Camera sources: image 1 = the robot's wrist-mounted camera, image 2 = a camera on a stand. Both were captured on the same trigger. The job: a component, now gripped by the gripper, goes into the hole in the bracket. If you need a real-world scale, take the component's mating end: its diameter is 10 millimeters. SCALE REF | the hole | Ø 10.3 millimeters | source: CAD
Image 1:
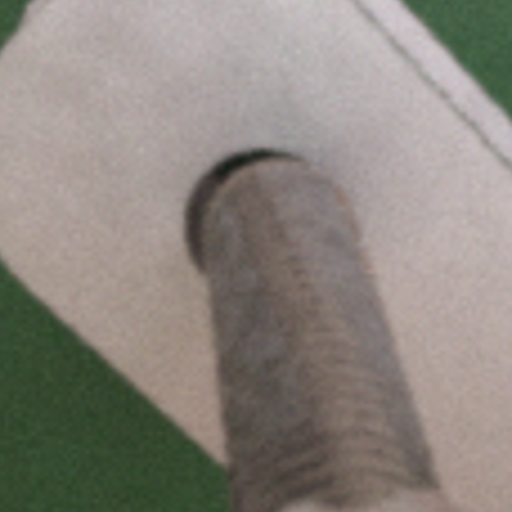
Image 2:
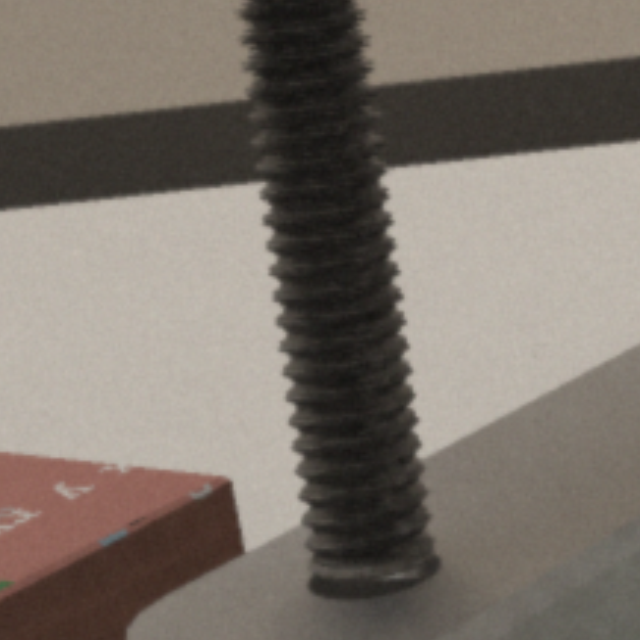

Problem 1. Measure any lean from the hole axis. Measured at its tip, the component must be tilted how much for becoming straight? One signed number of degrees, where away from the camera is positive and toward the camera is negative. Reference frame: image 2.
+4°
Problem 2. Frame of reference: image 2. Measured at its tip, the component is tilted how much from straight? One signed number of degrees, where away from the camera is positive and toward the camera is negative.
-4°
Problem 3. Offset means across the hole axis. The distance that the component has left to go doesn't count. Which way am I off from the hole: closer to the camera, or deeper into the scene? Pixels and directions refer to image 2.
Deeper into the scene.
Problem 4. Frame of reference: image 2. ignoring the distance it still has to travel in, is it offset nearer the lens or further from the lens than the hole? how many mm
further from the lens, 1 mm
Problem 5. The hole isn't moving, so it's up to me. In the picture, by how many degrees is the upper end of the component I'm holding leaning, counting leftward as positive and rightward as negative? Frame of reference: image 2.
-3°
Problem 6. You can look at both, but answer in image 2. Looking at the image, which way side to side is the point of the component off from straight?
Left
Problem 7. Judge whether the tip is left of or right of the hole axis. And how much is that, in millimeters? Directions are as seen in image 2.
0 mm
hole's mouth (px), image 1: (264, 227)
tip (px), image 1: (279, 230)
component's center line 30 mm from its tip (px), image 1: (322, 437)
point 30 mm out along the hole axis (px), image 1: (255, 409)
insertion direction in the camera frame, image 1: [-0.05, -0.44, 0.90]
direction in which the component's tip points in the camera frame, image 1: [-0.13, -0.48, 0.87]
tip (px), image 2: (372, 562)
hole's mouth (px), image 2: (374, 573)
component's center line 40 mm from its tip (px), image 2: (306, 49)
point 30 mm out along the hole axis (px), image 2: (308, 199)
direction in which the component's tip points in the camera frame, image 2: [0.08, 0.98, 0.21]
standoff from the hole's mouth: 1 mm
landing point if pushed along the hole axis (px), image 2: (373, 569)
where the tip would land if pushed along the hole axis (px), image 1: (279, 227)
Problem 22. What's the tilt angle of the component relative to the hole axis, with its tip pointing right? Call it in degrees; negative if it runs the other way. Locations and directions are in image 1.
-5
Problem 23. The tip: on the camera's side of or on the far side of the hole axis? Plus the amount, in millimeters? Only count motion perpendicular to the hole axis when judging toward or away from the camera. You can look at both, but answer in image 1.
0 mm
